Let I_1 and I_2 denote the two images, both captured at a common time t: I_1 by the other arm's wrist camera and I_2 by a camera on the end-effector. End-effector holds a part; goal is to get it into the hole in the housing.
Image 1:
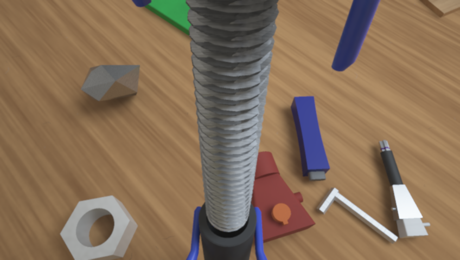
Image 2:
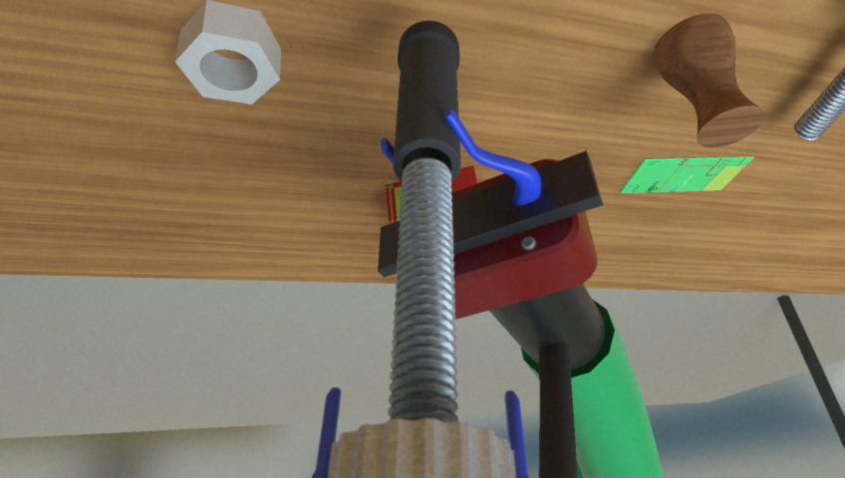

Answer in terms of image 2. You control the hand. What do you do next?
It's lined up and straight, so push it straight in.
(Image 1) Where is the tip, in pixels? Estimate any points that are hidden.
(227, 211)
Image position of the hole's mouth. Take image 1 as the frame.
(227, 216)
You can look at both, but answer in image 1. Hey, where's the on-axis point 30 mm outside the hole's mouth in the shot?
(228, 173)
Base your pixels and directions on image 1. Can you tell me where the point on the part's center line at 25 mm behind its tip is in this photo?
(228, 174)
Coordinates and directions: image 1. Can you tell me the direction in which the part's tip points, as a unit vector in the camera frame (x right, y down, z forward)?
[-0.02, 0.67, 0.75]
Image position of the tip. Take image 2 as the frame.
(426, 175)
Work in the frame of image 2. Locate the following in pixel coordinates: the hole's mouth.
(426, 166)
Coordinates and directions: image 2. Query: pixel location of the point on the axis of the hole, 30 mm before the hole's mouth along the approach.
(425, 236)
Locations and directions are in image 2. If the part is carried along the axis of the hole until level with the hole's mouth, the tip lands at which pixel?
(426, 166)
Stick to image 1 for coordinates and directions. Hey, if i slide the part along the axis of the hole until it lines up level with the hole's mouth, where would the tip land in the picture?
(227, 216)
